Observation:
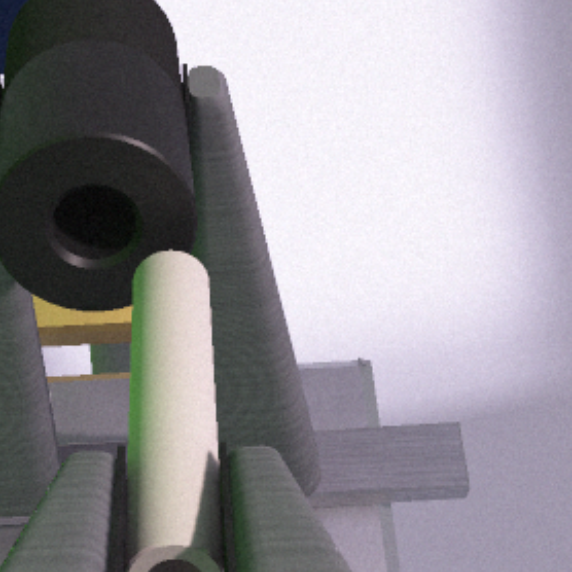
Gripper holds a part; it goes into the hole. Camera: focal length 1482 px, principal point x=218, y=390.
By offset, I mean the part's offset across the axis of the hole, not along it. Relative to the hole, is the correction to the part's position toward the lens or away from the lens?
Toward the lens

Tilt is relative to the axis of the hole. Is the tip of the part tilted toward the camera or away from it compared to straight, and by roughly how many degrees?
Away from the camera, 3°

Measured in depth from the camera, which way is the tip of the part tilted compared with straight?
Away from the camera

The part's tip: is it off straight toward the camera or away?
Away, by 3°.

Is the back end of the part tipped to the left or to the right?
left

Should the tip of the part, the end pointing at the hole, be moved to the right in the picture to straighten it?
No

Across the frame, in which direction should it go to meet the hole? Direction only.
left
